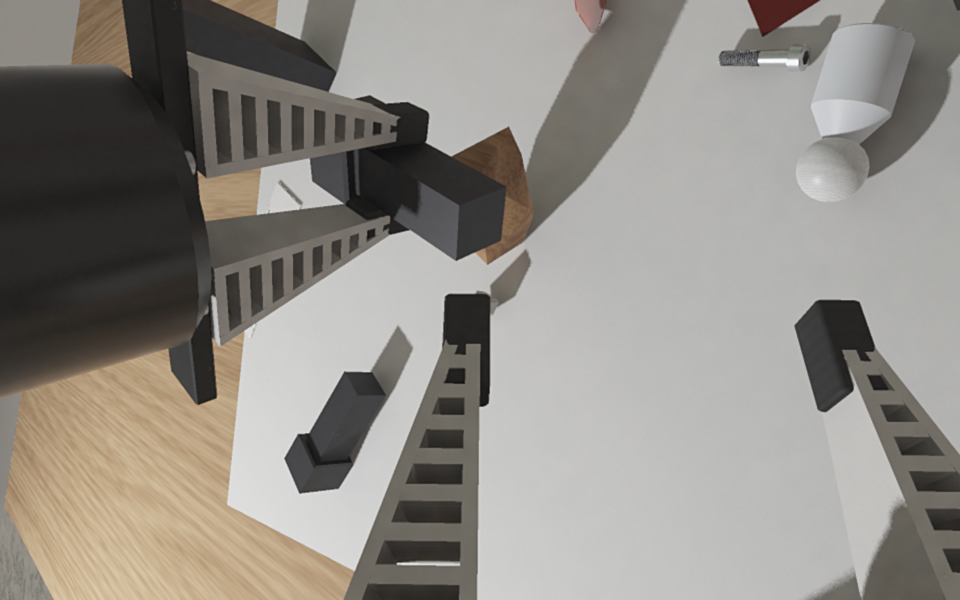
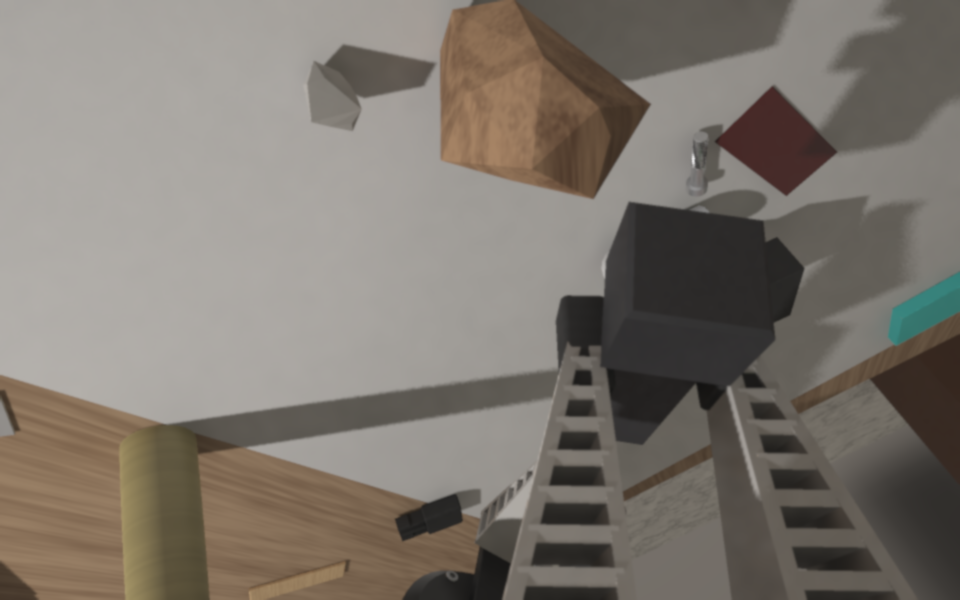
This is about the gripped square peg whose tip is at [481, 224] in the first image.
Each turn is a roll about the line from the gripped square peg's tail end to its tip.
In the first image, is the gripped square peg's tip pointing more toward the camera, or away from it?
Toward

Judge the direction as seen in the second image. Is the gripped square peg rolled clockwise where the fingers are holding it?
Yes

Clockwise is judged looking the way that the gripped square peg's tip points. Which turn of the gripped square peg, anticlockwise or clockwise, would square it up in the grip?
Anticlockwise
